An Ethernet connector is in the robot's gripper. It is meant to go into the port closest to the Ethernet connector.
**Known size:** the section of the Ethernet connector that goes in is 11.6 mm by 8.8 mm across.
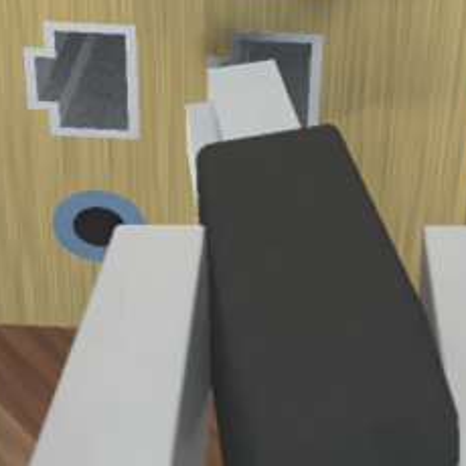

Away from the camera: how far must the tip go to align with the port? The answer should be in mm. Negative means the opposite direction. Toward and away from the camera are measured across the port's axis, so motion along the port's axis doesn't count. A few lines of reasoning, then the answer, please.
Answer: Tip at (242, 118), port at (274, 90)
Gap along the axis ≈ 3.8 mm
Pushed straight in, it lands at (245, 91)
Its miss has a component of 3.9 px further from the camera
Scale that way ≈ 7.84 px/mm
Offset = 3.9 / 7.84 = 0.5 mm
Final answer: -0.5
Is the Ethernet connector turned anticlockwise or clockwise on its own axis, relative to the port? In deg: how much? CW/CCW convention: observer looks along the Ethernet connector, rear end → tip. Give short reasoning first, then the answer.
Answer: Across its tip, its midline runs from (197, 126) to (285, 111)
Matched to the port, that would run from (197, 124) to (285, 113)
So it's rolled about 3° anticlockwise
Final answer: anticlockwise, 3 degrees
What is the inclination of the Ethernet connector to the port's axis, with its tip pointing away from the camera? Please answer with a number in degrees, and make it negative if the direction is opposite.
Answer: 14
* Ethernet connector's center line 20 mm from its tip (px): (283, 265)
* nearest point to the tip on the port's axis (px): (272, 117)
